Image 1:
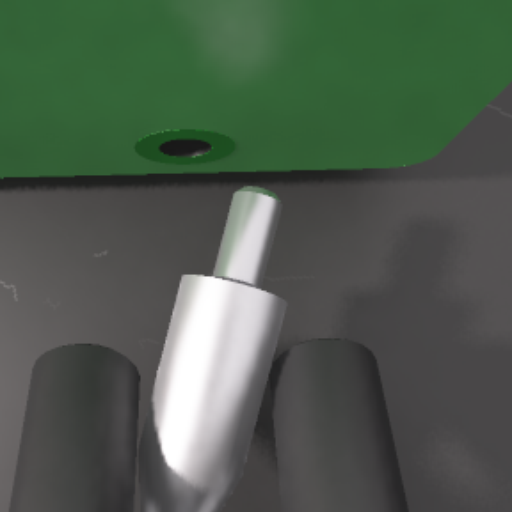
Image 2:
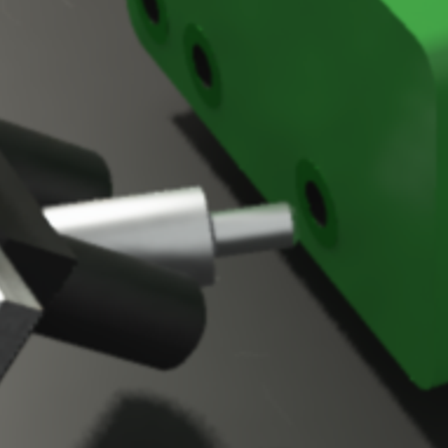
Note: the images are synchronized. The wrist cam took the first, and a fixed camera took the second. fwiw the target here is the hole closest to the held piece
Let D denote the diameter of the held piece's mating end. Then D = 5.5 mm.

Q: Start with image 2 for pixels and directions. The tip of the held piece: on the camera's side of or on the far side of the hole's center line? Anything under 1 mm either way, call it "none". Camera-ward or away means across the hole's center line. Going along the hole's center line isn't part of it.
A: camera's side
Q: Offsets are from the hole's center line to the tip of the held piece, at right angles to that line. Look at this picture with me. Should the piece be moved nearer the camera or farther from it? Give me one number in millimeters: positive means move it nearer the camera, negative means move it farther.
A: -9.5 mm
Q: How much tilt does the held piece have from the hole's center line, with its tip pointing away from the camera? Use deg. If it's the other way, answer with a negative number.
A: -12.3
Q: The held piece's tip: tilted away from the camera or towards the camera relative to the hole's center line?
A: towards
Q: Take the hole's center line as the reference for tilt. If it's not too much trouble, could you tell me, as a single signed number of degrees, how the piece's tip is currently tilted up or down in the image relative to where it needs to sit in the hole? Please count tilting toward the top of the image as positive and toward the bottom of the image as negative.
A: -10.0°
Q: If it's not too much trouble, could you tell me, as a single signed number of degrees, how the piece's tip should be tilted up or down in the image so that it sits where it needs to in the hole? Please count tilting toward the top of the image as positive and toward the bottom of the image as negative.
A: +10.0°
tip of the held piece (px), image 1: (259, 192)
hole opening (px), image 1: (185, 147)
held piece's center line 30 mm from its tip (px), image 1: (191, 456)
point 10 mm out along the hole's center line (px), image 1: (187, 234)
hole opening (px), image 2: (316, 203)
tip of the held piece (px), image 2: (295, 223)
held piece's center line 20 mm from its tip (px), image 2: (131, 246)
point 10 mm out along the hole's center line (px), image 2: (244, 227)
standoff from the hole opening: 6.8 mm
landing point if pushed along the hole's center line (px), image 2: (345, 207)
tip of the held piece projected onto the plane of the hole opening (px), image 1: (258, 130)
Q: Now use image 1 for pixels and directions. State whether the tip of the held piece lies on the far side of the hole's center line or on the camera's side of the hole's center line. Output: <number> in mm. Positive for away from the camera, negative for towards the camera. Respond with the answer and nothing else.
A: -4.8
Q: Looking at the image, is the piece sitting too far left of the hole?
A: No
